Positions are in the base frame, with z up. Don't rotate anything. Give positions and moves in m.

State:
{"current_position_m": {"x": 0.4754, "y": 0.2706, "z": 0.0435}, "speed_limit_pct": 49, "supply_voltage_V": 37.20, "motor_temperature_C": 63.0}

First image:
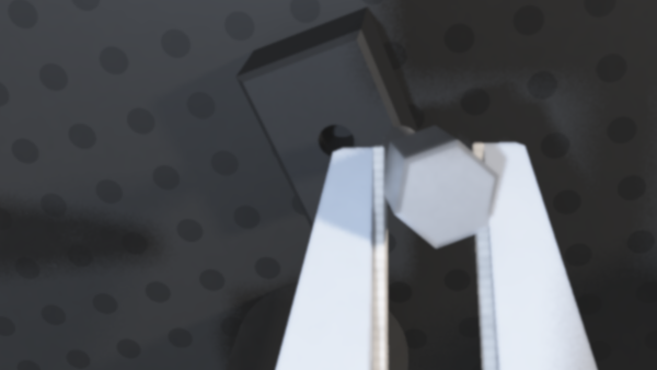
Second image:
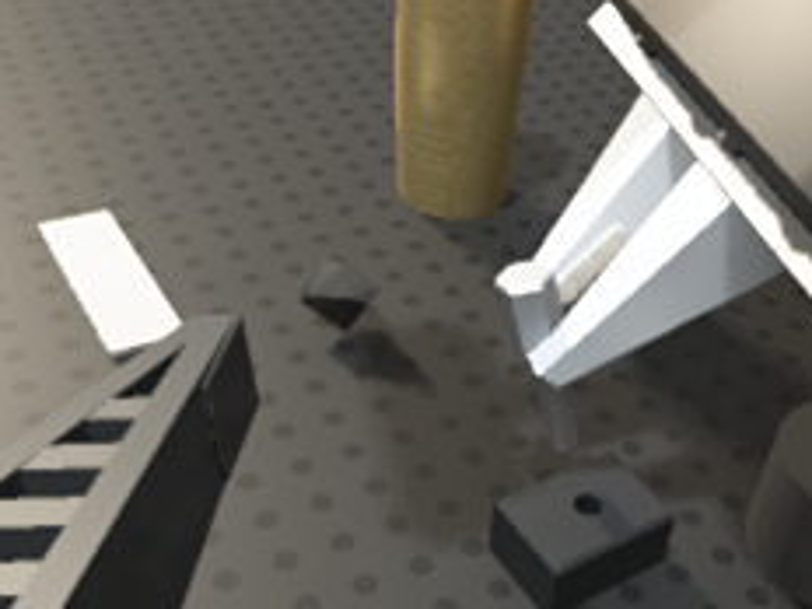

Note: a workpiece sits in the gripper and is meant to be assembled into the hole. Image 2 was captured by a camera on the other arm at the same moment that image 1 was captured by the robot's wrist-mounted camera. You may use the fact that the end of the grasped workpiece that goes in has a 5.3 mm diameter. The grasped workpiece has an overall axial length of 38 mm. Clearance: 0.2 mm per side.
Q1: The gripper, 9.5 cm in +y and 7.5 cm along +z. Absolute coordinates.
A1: {"x": 0.4754, "y": 0.3656, "z": 0.1185}
